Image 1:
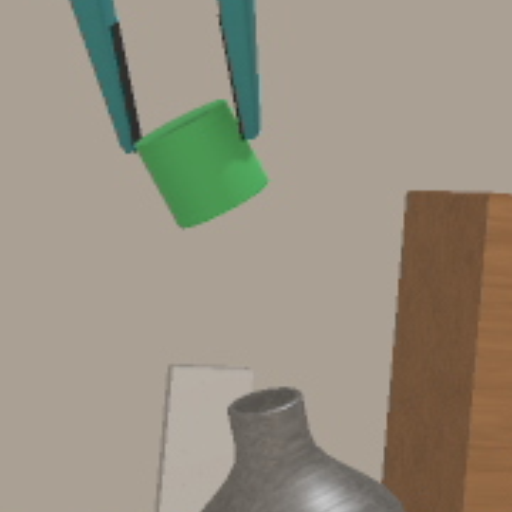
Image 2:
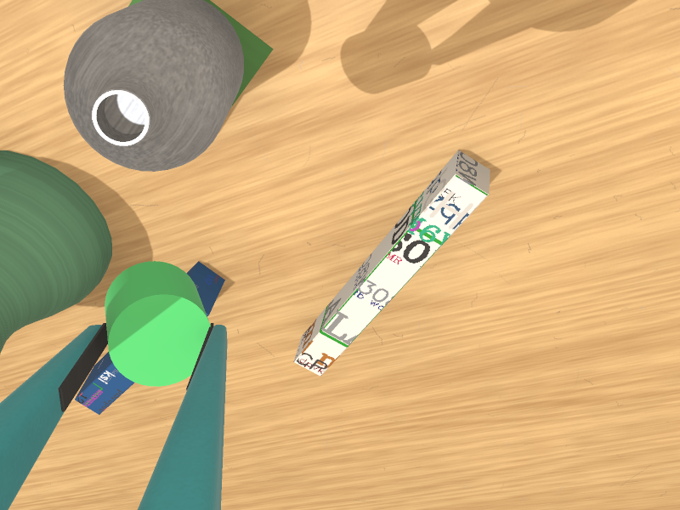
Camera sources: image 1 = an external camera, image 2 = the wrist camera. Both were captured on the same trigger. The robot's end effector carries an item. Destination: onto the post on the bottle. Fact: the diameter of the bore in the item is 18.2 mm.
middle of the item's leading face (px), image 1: (224, 204)
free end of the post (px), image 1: (264, 400)
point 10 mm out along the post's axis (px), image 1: (255, 357)
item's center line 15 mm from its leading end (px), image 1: (193, 147)
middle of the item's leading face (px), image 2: (152, 303)
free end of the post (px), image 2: (120, 118)
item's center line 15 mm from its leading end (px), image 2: (158, 328)
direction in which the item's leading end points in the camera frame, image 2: [-0.31, -0.34, 0.89]
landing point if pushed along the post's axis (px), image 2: (176, 248)
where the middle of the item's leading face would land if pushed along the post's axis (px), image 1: (253, 348)

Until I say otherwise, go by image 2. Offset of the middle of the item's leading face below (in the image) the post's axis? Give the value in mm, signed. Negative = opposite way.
39.0

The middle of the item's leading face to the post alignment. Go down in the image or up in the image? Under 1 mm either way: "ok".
up

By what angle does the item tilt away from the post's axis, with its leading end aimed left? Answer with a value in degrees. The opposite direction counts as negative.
16.5

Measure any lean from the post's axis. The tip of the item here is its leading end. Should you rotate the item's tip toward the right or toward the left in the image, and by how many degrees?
Toward the right, 16.5°

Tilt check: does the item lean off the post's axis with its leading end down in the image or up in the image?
down
